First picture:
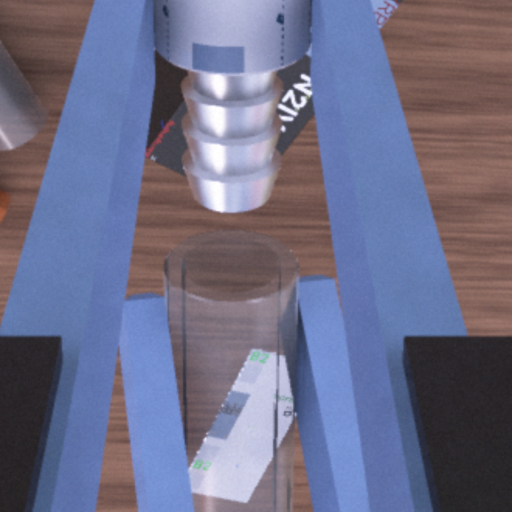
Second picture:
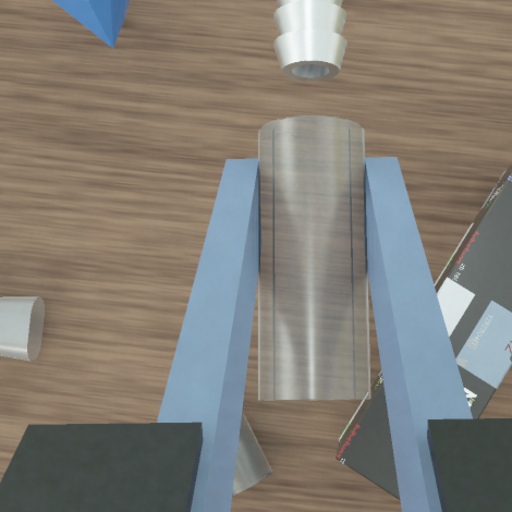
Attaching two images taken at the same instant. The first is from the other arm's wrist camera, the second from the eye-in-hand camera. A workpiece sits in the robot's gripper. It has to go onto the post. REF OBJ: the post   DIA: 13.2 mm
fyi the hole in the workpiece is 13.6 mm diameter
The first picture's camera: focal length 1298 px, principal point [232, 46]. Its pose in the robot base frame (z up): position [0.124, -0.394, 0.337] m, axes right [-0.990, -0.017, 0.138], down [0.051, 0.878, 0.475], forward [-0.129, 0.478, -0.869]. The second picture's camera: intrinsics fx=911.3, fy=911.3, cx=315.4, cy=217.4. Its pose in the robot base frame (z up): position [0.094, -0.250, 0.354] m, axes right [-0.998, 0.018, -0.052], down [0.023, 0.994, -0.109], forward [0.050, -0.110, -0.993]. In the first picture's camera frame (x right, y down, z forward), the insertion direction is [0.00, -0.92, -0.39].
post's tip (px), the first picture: [231, 192]
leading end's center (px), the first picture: [231, 263]
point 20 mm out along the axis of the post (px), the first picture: [231, 318]
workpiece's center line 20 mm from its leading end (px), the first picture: [230, 383]
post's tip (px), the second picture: [310, 71]
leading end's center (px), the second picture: [311, 131]
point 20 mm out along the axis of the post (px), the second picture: [311, 180]
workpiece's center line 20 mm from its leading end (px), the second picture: [312, 243]
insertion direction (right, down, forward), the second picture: [-0.01, -0.98, 0.20]
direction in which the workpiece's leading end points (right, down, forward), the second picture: [-0.01, -0.98, 0.20]
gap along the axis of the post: 11 mm
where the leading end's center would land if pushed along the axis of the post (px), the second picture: [310, 71]
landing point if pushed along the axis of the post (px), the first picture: [231, 192]
